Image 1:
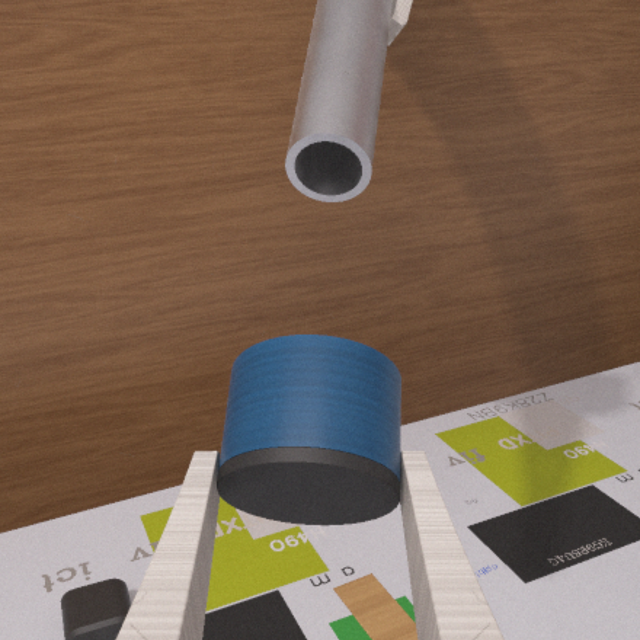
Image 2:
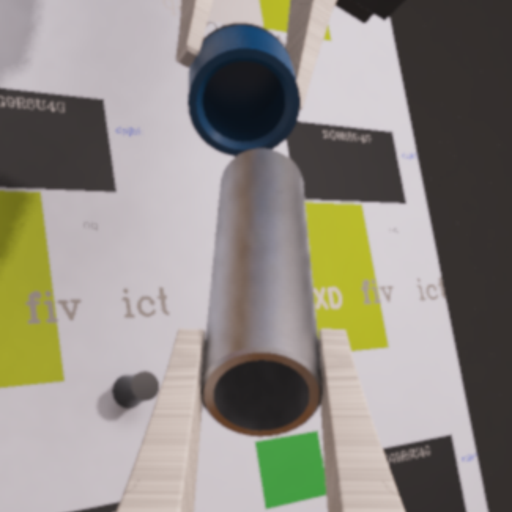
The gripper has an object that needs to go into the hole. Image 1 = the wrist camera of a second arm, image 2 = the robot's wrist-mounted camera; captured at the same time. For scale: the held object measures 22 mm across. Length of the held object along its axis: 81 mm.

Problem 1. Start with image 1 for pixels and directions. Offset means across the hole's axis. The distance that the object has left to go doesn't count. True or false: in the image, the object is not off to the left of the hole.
False
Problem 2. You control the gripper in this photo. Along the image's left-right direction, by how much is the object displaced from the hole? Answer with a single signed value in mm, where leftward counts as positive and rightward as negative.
+1 mm
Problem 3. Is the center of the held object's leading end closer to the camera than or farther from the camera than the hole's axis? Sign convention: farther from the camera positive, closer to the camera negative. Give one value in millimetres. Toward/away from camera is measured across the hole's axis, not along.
-2
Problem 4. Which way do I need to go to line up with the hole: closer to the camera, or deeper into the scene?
Deeper into the scene.
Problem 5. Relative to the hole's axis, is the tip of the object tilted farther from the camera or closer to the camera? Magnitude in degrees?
1.6 deg closer
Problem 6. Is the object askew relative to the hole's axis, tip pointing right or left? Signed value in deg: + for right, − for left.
-3.6
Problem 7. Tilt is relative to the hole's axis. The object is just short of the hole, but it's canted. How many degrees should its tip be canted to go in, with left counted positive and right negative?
-3.6°
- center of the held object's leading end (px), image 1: (328, 169)
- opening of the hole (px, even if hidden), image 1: (316, 381)
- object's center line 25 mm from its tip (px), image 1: (339, 102)
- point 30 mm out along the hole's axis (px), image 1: (323, 271)
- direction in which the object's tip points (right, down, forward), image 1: [-0.13, 0.89, -0.44]
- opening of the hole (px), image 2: (244, 105)
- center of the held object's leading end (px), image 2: (261, 187)
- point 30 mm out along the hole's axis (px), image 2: (249, 143)
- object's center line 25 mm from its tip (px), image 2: (261, 235)
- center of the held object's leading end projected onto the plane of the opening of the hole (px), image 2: (249, 101)
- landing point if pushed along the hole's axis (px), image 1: (313, 376)
